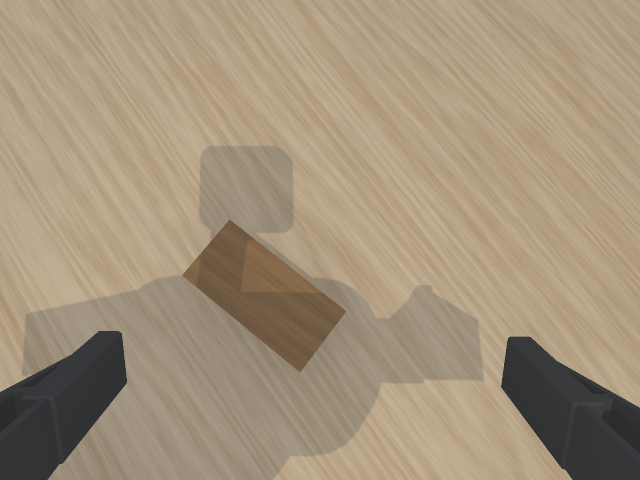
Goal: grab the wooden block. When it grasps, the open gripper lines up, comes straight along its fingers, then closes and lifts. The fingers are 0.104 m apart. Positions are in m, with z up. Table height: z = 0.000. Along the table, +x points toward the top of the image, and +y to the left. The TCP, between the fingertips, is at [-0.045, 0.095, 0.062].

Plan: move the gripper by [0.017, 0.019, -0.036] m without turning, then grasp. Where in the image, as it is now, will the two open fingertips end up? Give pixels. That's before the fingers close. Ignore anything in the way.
[122, 300] and [404, 304]

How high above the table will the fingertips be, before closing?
0.027 m

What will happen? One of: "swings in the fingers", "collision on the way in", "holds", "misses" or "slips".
slips
